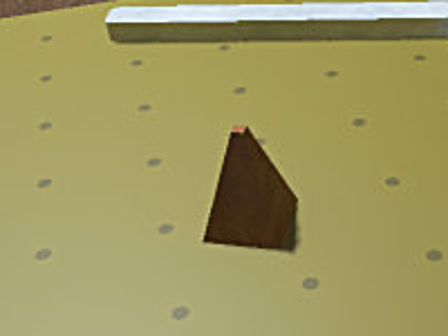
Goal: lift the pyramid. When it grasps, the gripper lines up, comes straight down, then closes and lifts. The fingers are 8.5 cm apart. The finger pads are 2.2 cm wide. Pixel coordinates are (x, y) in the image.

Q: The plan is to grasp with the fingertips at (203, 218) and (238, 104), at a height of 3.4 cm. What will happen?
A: It's held firmly, and lifts cleanly.
